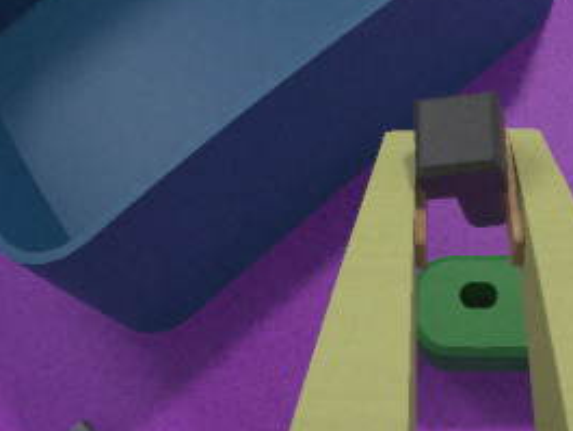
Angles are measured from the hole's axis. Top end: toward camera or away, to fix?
away
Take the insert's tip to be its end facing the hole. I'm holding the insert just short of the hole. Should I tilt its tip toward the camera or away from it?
Toward the camera.
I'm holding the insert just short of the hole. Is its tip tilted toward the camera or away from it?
Away from the camera.
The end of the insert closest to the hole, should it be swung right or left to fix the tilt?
It should be swung left.
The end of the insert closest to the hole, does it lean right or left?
It leans right.
